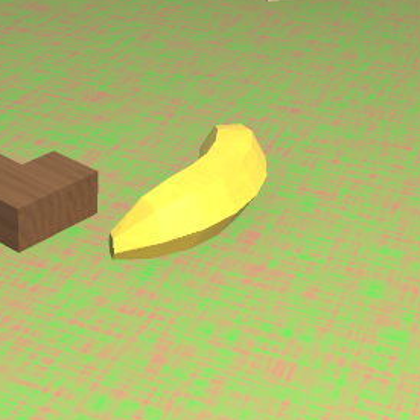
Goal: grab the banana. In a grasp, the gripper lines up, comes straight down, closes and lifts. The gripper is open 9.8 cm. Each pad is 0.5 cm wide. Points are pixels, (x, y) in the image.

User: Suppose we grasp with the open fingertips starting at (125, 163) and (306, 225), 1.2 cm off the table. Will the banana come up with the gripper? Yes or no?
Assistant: Yes
